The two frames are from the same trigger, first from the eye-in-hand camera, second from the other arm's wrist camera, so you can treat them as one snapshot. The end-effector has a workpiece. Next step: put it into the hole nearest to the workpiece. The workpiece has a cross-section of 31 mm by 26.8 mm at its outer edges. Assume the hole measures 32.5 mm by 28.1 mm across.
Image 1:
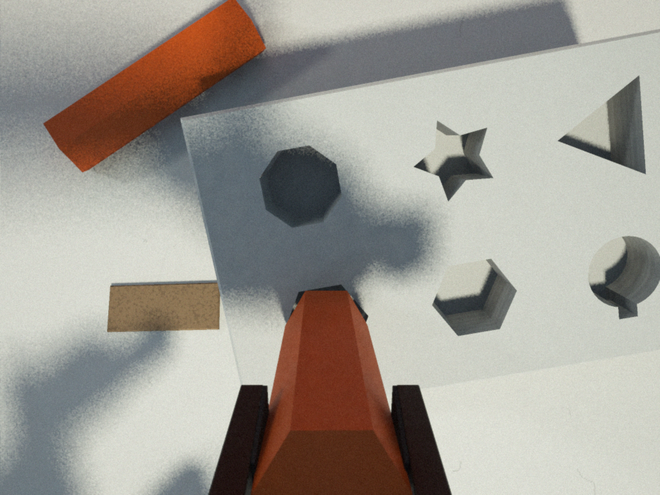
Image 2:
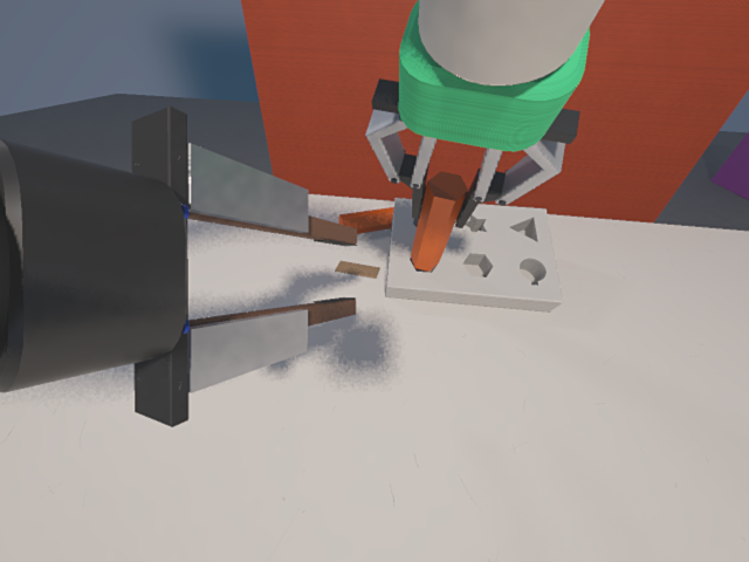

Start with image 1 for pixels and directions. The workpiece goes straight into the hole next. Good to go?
No. Twist the workpiece 10.2° counterclockwise, as seen from its rear end. Then guide it straight in.
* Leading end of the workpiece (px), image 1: (326, 325)
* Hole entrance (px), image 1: (326, 323)
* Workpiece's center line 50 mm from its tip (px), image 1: (328, 378)
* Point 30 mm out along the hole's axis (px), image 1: (325, 353)
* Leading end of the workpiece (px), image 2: (424, 259)
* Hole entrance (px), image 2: (424, 260)
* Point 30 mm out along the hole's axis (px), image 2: (428, 245)
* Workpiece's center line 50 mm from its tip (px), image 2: (433, 230)
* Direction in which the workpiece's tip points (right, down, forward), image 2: [-0.01, 0.46, 0.89]
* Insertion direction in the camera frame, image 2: [0.01, 0.44, 0.90]
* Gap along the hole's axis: 3 mm
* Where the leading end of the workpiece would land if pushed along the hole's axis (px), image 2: (424, 260)
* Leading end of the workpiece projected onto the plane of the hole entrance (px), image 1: (326, 323)
